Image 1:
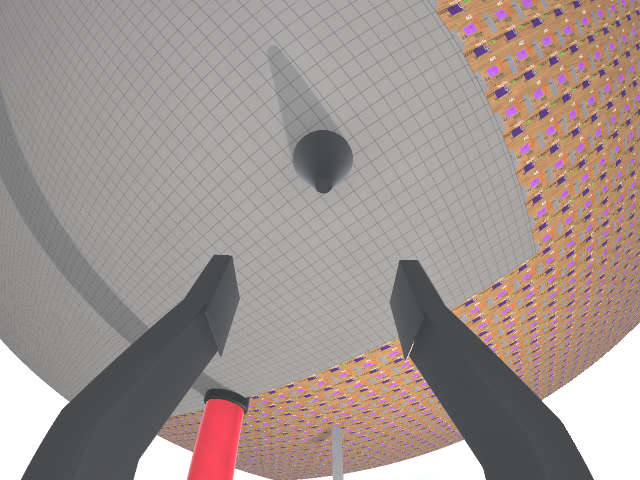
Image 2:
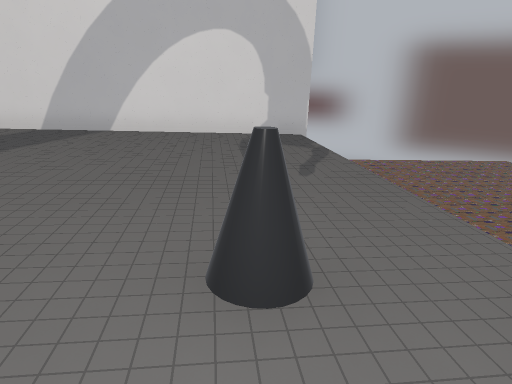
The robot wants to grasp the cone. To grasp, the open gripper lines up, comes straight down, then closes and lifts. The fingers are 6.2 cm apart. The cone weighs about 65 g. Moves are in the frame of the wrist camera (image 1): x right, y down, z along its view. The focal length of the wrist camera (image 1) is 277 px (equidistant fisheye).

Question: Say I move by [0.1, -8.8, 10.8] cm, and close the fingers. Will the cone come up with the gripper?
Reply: Yes

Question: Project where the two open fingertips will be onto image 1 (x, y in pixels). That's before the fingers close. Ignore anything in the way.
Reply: [279, 149] and [357, 151]

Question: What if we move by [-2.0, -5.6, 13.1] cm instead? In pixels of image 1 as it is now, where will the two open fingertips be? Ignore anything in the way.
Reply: [259, 192] and [330, 194]

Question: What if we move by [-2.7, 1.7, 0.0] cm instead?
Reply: [180, 315] and [326, 326]
